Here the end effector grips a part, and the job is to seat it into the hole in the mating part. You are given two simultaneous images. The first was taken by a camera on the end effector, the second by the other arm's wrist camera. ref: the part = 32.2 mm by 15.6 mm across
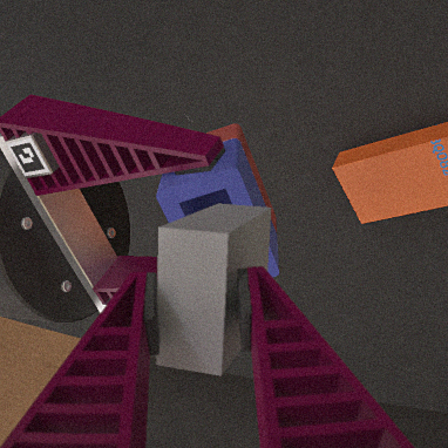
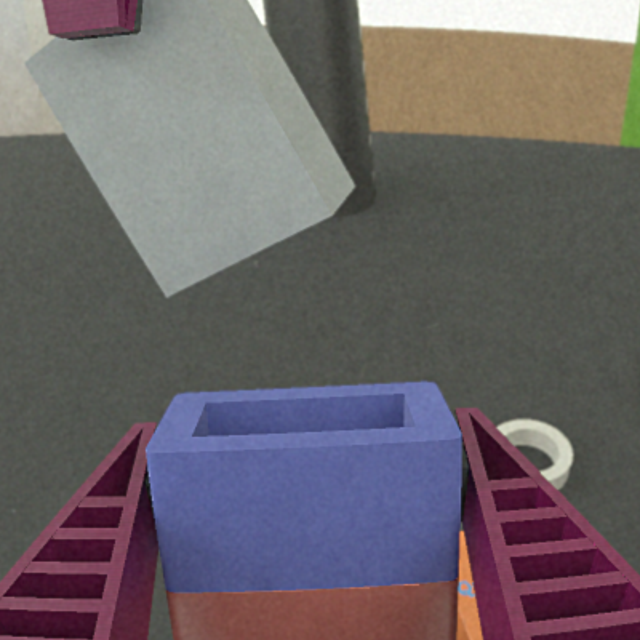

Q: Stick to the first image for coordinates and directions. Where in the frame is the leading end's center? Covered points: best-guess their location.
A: [242, 260]
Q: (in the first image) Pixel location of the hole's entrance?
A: [220, 235]
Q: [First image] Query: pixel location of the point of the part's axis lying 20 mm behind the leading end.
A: [222, 276]
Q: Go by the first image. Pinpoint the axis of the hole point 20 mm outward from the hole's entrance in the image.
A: [216, 271]
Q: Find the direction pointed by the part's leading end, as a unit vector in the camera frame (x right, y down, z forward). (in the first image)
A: [0.33, -0.13, 0.93]
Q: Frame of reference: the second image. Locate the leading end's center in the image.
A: [260, 241]
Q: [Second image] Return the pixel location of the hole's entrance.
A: [303, 414]
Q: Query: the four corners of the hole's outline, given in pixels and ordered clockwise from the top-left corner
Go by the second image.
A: [206, 402], [403, 393], [415, 426], [191, 436]
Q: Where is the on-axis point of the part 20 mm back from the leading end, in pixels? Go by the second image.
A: [197, 135]
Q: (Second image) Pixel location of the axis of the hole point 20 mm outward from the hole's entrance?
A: [296, 288]
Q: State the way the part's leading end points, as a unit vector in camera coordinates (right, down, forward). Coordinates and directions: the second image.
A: [0.49, 0.82, 0.30]
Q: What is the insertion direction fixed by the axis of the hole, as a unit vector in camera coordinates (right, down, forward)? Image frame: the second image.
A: [0.05, 0.97, 0.24]
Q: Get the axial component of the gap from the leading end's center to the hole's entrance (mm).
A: 26.3
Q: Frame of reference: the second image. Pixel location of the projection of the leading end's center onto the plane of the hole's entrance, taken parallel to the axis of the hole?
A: [270, 396]
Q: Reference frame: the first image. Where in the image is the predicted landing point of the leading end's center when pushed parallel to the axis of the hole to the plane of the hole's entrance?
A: [243, 213]
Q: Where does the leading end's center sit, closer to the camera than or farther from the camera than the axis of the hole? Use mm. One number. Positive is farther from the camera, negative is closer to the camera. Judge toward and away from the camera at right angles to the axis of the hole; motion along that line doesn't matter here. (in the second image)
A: 10.7
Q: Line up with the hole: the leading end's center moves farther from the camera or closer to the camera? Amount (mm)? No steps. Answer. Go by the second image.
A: 10.7 mm closer
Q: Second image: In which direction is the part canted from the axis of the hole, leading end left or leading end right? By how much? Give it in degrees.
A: 27° right
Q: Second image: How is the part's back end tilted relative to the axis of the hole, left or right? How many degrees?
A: 27° left
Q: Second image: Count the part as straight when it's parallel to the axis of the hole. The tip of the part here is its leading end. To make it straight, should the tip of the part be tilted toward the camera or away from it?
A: The tip should be tilted 4° toward the camera.
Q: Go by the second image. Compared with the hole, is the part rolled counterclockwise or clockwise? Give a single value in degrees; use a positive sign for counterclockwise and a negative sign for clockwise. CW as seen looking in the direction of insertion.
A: -19
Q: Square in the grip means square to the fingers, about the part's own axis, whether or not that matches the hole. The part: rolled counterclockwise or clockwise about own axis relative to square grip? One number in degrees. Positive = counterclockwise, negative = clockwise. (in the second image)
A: -5
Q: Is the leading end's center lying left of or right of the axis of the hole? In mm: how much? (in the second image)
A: 5.3 mm left
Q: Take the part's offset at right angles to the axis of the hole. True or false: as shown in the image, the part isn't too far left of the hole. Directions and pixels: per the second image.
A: False
